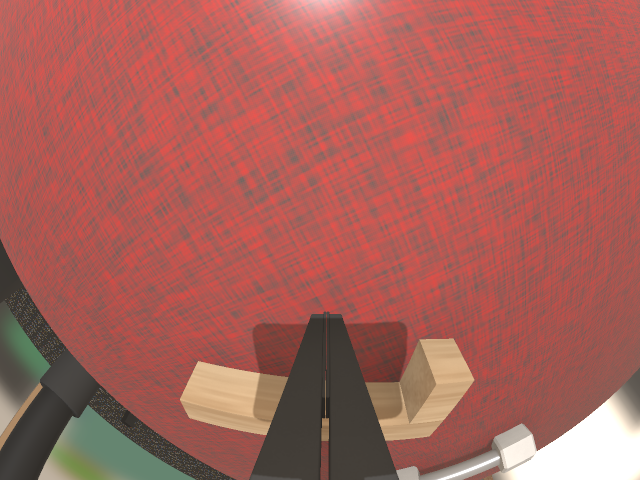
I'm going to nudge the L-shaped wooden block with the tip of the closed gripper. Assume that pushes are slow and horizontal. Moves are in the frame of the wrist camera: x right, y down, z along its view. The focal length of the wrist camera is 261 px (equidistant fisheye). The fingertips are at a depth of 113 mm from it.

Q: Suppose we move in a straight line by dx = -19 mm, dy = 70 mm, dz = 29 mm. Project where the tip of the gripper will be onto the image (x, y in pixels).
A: (295, 408)

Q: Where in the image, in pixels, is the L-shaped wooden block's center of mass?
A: (336, 406)

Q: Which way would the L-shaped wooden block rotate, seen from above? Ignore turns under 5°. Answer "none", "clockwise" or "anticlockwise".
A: anticlockwise
